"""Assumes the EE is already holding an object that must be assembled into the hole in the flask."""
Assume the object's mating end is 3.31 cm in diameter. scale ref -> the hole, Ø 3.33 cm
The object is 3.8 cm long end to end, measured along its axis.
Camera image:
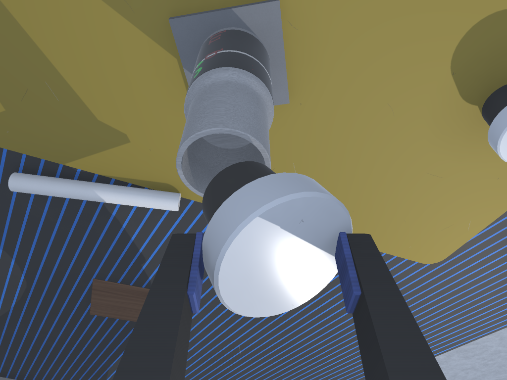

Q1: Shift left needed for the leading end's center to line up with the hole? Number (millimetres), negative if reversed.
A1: +8
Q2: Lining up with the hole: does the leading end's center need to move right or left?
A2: left
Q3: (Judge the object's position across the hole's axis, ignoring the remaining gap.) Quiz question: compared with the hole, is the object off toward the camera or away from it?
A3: Away from it
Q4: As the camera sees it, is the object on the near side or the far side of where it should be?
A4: the far side
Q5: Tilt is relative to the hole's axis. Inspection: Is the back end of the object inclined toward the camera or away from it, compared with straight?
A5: The back end is inclined 13° toward the camera.
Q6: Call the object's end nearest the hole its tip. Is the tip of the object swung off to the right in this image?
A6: No.
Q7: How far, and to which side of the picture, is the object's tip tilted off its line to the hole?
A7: 23° to the left
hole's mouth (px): [223, 168]
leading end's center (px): [241, 198]
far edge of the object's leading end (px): [242, 231]
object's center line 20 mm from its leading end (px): [264, 228]
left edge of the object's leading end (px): [202, 204]
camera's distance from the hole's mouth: 13.9 cm
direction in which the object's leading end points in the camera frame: [-0.40, -0.48, 0.78]
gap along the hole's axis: 12 mm
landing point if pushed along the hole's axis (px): [242, 178]
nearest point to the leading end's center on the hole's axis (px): [221, 189]
